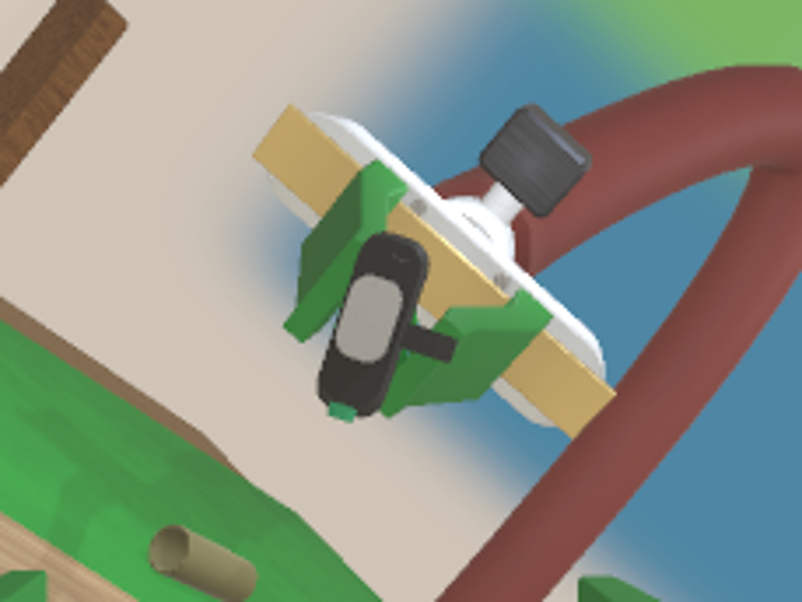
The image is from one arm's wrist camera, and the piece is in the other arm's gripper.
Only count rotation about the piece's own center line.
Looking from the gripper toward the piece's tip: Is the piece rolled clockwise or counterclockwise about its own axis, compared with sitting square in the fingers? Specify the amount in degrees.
clockwise, 22°
